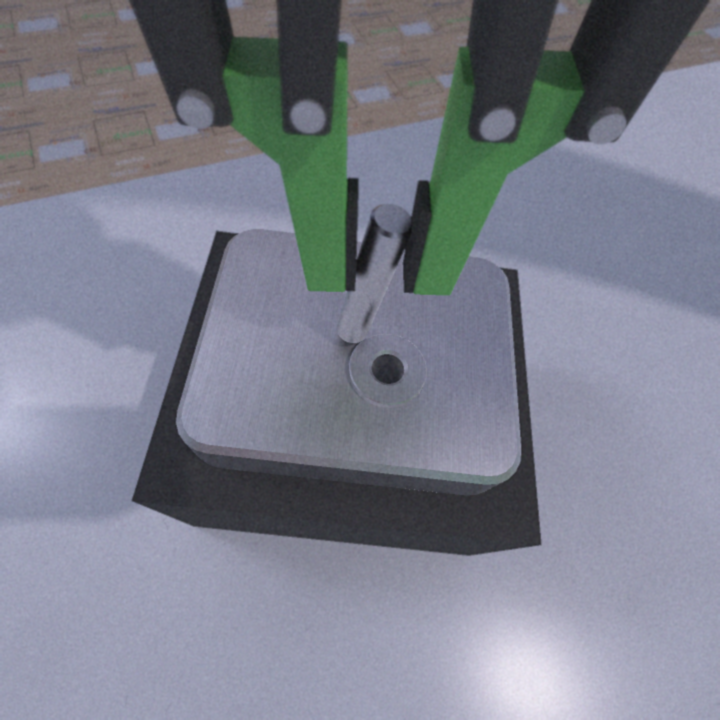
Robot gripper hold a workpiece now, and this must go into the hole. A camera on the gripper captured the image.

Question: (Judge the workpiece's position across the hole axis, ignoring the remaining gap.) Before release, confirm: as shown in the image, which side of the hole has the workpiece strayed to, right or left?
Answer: Left
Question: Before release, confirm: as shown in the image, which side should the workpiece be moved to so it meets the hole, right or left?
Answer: Right
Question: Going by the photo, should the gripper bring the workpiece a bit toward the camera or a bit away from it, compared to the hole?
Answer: A bit toward the camera, 8 mm.
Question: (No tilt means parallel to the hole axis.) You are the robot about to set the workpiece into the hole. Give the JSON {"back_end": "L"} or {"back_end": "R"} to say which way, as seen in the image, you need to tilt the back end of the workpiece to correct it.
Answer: {"back_end": "L"}
